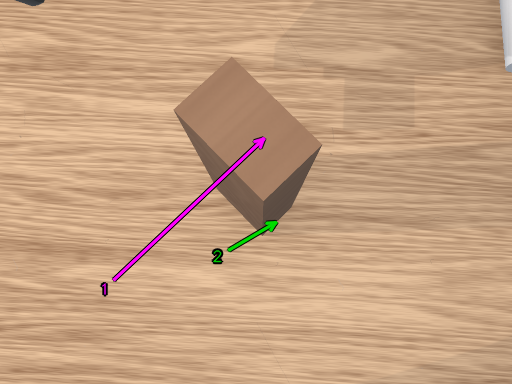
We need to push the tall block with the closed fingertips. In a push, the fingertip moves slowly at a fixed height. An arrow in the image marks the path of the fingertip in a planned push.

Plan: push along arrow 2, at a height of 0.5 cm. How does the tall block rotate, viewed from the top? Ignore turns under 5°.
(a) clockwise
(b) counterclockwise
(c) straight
b
